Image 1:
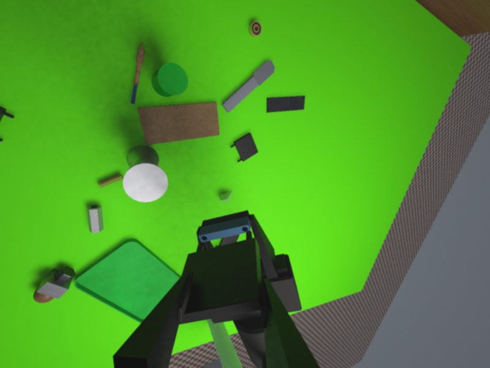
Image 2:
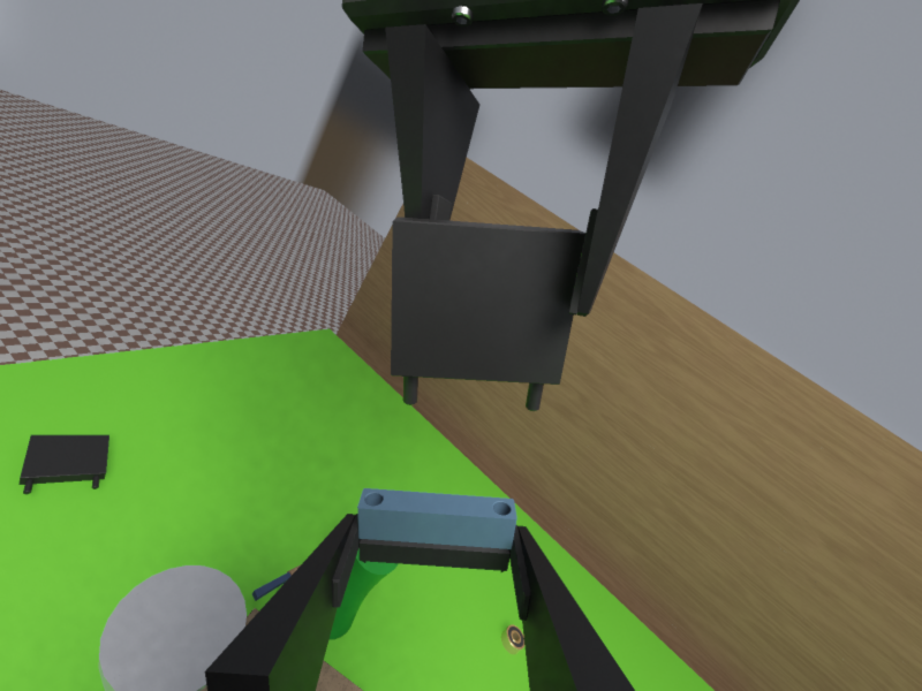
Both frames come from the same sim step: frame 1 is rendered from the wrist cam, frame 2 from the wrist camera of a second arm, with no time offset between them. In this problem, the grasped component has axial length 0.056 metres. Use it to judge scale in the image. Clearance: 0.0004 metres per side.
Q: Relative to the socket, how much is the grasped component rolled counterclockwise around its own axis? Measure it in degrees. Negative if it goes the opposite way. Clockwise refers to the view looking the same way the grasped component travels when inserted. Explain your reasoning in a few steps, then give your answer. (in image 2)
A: Across its leading end, its midline runs from (403, 402) to (538, 409)
Matched to the socket, that would run from (403, 400) to (539, 410)
So it's rolled about 2° counterclockwise
=> 2
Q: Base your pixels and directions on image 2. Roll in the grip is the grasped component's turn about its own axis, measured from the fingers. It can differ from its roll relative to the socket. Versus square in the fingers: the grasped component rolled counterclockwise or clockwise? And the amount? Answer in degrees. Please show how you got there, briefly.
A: Across its leading end, its midline runs from (403, 402) to (538, 409)
Square in the fingers, that would run from (411, 388) to (539, 424)
So it's rolled about 25° counterclockwise
=> Counterclockwise, 25 deg
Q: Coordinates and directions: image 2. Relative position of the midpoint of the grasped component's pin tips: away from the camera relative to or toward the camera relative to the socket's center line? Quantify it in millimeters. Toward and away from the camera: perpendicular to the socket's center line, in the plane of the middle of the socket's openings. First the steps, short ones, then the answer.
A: Image 2: leading end at (471, 405), socket at (438, 503)
Image 1: leading end at (224, 238), socket at (224, 233)
Let g be the gap along the axis, d the offset away from image 2's camera, and s the offset to the right in image 2
s ≈ 7.7 mm
In image 2 it looks 29.8 mm out along the axis: 0.72 g + 0.7 d - 0.03 s = 29.8
In image 1 it looks 3.5 mm out along the axis: 0.68 g - 0.68 d - 0.28 s = 3.5
Solving: g = 25.2 mm, d = 16.9 mm
=> Away, 16.9 mm
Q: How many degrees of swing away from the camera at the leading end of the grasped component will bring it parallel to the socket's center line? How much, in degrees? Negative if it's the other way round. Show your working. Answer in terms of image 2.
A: Leading end at (471, 405)
50 mm back along its center line: (488, 246)
If it were straight, that would be at (488, 246)
The difference has a component of 0.0 px toward the camera
At about 0.53 px/mm, that's 0.0 / 0.53 = 0.0 mm
Its rear end leans asin(0.0 / 50) = 0° that way
=> 0
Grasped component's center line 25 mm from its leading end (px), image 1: (221, 265)
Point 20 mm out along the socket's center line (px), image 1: (222, 250)
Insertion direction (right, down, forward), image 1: [0.02, -0.49, 0.87]
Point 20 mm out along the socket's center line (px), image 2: (442, 449)
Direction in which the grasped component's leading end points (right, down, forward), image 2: [-0.07, 0.92, 0.39]
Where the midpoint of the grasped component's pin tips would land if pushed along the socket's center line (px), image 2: (465, 469)
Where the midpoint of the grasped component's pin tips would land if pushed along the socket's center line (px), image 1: (227, 217)
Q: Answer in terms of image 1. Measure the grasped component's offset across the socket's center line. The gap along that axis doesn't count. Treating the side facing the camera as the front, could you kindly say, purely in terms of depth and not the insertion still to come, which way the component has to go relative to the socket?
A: Toward the back
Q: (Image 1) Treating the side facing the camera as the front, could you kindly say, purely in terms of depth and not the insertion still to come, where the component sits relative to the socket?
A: In front of it
